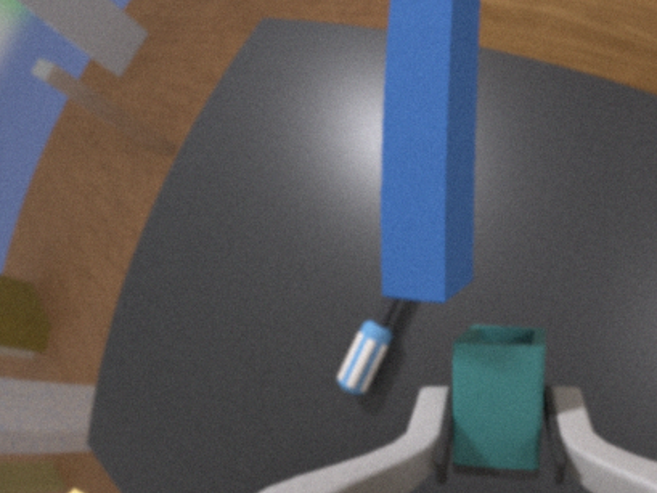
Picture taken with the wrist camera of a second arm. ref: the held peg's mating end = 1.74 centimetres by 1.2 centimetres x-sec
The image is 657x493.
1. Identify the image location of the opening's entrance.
(503, 334)

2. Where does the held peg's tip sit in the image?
(430, 289)

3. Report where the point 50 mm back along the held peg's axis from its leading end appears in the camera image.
(436, 33)

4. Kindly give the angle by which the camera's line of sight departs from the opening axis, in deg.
80°

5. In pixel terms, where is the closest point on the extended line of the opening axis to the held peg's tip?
(504, 290)

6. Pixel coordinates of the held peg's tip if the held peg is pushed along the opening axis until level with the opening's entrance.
(430, 337)

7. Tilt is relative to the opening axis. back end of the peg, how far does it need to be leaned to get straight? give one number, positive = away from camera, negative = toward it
+10°

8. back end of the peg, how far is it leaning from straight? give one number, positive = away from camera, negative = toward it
-10°

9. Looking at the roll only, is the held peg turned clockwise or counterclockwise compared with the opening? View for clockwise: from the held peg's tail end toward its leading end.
clockwise

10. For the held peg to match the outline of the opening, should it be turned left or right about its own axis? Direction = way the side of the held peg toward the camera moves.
right

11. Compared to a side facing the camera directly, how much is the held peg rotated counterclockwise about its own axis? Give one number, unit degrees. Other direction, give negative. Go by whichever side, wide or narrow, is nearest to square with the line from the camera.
-22
